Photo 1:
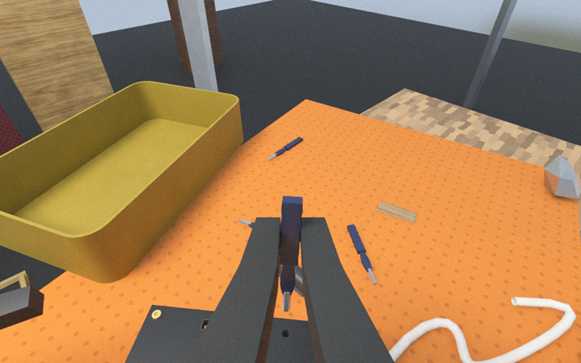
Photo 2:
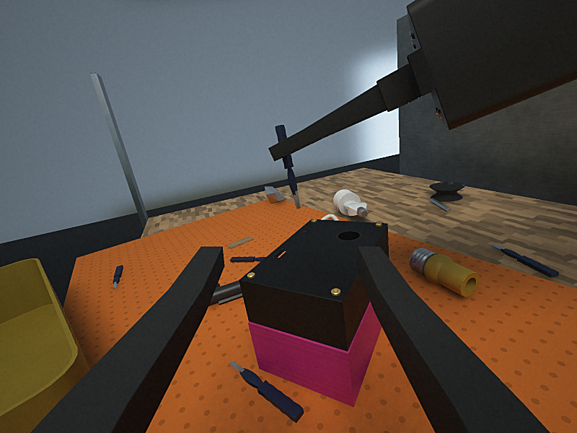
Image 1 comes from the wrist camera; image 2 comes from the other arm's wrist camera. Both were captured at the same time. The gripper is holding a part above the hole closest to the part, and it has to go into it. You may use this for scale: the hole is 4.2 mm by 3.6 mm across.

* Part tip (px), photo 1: (286, 308)
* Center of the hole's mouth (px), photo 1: (285, 333)
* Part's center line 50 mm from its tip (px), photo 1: (290, 228)
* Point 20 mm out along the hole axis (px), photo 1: (285, 313)
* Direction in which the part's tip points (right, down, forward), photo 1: [-0.04, 0.83, 0.56]
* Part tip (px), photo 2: (298, 208)
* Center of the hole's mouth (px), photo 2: (304, 232)
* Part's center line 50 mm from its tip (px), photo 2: (283, 143)
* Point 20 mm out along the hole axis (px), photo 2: (301, 208)
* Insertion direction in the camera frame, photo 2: [0.15, 0.94, 0.32]
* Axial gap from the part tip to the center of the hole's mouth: 20.1 mm
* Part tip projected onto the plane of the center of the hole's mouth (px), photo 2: (302, 231)
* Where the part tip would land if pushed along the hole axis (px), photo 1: (286, 328)
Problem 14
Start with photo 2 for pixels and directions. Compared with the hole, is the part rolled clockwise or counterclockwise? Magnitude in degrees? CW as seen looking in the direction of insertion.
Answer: Can't tell exactly from this view: somewhere between 19.0 degrees clockwise and 11.0 degrees counterclockwise. I'd look again from closer, or from another side.
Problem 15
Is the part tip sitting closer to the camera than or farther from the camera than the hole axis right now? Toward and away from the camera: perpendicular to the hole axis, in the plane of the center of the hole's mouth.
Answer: Farther
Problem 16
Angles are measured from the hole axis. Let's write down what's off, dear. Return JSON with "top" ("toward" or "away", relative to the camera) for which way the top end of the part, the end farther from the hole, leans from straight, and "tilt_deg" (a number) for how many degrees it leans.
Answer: {"top": "away", "tilt_deg": 4.9}
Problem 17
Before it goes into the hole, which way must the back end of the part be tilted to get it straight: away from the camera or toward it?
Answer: The back end must be tilted 4.9° toward the camera.
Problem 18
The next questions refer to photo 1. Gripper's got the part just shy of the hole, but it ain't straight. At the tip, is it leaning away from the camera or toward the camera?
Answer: Toward
